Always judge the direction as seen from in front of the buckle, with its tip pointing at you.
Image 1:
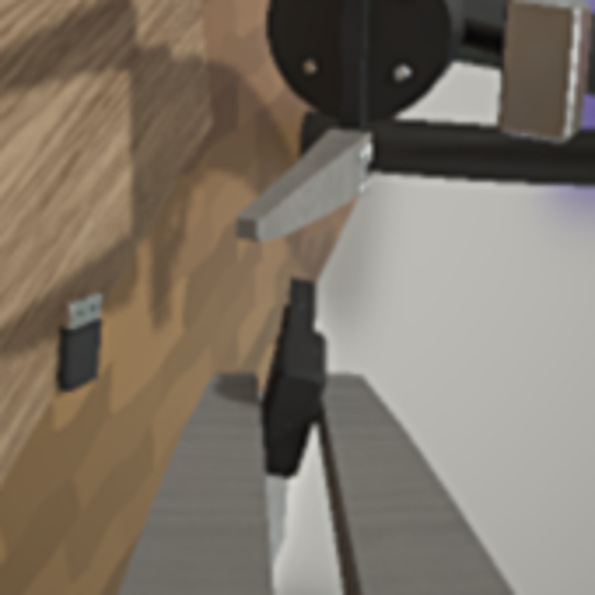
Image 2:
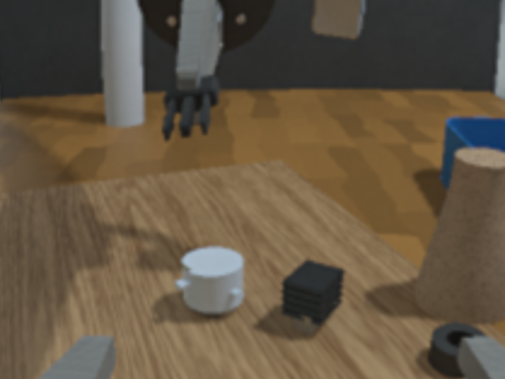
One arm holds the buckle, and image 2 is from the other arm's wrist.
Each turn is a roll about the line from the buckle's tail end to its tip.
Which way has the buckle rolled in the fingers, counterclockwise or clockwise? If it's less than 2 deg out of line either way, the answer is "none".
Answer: counterclockwise
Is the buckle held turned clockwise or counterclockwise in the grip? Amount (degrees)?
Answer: counterclockwise, 10 deg
